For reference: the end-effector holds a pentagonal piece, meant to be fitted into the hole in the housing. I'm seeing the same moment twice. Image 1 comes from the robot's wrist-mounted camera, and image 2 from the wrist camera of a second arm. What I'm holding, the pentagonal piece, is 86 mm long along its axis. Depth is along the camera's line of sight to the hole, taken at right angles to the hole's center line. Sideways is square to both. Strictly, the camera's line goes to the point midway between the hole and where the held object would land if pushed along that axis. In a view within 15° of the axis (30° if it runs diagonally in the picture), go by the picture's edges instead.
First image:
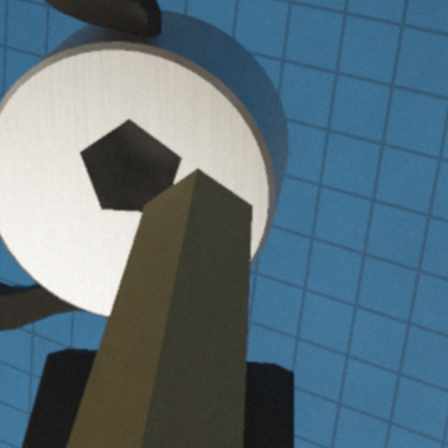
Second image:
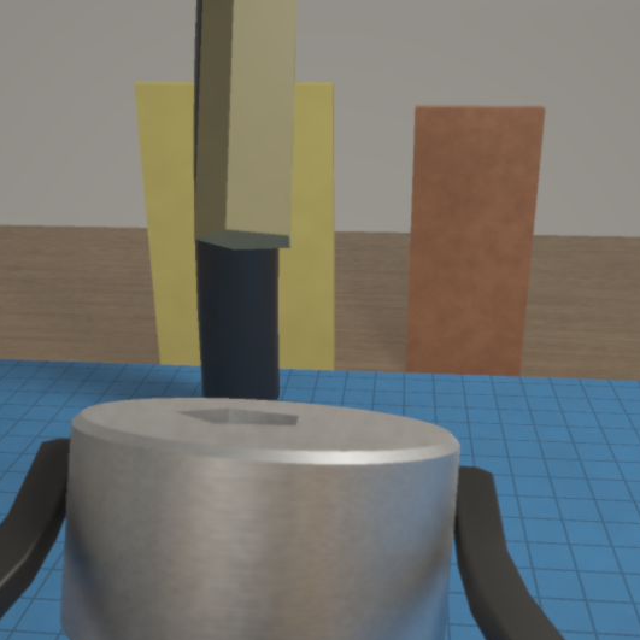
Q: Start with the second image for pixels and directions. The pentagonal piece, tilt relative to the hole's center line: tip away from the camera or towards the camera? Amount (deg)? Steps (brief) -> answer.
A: If it were straight, the pentagonal piece would be seen about 95° from end-on
It's seen about 101° from end-on
Its back end leans 101 - 95 = 6° away from the camera, so its tip points towards the camera
Final answer: 6° towards
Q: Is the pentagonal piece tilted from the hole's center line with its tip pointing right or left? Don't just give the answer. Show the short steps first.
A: Tip at (247, 240)
30 mm back along its center line: (252, 83)
If it were straight, that would be at (257, 78)
The difference has a component of 5.6 px left
At about 5.39 px/mm, that's 5.6 / 5.39 = 1.0 mm
Its back end leans asin(1.0 / 30) = 2° that way, so its tip points right
Final answer: right
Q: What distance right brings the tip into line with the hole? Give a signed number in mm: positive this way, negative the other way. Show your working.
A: Tip at (247, 240), hole at (242, 416)
Gap along the axis ≈ 30.5 mm
Pushed straight in, it lands at (236, 403)
Its miss has a component of 7.4 px left
Scale that way ≈ 5.71 px/mm
Offset = 7.4 / 5.71 = 1.3 mm
Final answer: 1.3
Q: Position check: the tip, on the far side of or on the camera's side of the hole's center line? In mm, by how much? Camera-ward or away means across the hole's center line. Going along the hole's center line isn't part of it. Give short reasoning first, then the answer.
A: The second image: tip at (247, 240), hole at (242, 416)
The first image: tip at (198, 221), hole at (130, 170)
Let g be the gap along the axis, d the offset away from the second image's camera, and s the offset to the right in the second image
s ≈ -1.3 mm
In the second image it looks 32.6 mm out along the axis: 0.99 g + 0.13 d = 32.6
In the first image it looks 14.6 mm across the axis (right is positive): 0.8 d + 0.61 s = 14.6
Solving: g = 30.4 mm, d = 19.2 mm
Final answer: 19.2 mm to the far side
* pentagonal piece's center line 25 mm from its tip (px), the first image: (188, 280)
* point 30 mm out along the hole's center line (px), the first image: (92, 230)
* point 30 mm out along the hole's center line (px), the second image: (255, 233)
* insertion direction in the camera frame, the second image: [-0.07, 1.00, 0.04]
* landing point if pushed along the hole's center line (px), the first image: (224, 161)
